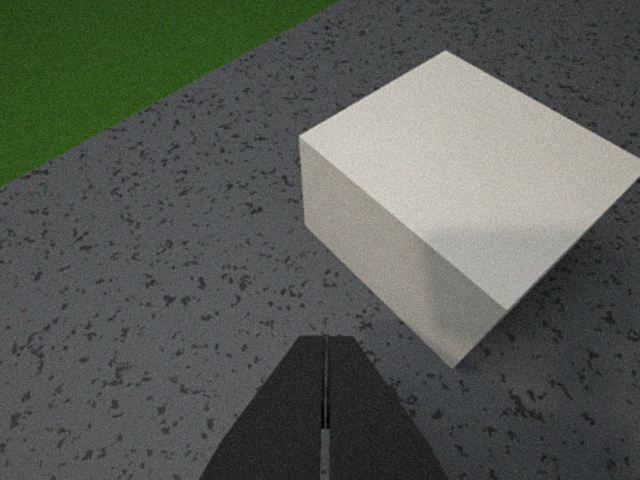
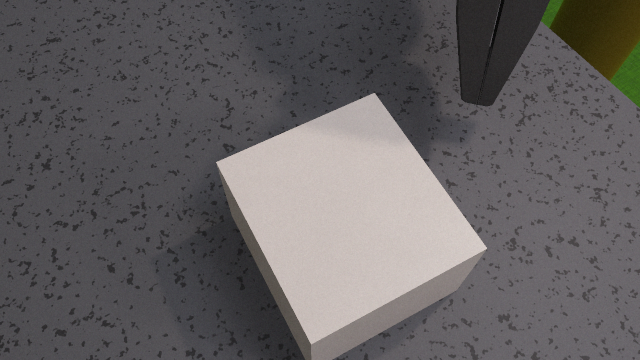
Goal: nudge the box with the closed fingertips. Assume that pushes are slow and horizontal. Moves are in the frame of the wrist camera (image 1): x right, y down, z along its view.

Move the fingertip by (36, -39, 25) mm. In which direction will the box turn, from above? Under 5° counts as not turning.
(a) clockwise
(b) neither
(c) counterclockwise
b

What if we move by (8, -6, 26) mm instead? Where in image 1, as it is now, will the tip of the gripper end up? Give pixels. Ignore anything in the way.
(350, 305)

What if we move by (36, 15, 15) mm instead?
(446, 380)

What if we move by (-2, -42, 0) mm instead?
(319, 186)
